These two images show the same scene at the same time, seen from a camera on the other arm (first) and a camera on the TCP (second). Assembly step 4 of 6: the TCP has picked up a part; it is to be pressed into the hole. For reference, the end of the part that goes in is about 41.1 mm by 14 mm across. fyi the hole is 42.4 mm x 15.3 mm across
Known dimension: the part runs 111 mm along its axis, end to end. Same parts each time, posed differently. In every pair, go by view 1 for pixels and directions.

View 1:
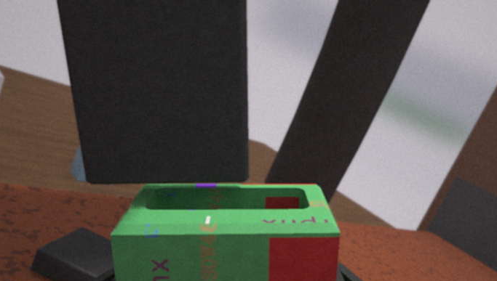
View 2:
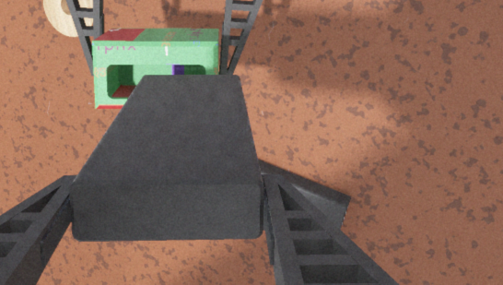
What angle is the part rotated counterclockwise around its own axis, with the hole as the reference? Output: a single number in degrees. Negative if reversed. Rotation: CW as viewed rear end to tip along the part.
0.0

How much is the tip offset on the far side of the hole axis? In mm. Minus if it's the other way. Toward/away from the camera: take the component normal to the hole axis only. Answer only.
4

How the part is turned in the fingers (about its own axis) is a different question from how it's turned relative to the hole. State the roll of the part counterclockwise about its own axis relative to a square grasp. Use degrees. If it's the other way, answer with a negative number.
0.0
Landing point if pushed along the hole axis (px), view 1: (173, 194)

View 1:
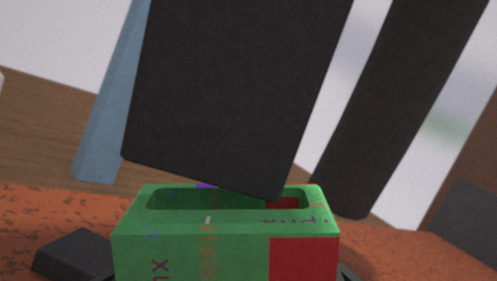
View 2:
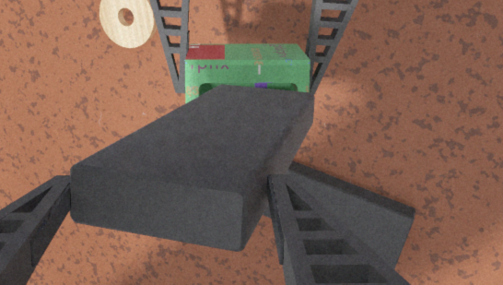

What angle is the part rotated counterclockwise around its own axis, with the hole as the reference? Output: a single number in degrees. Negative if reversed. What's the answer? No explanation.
-2.0

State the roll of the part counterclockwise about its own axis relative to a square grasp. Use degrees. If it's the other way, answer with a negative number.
-2.4
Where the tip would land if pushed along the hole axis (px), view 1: (205, 198)
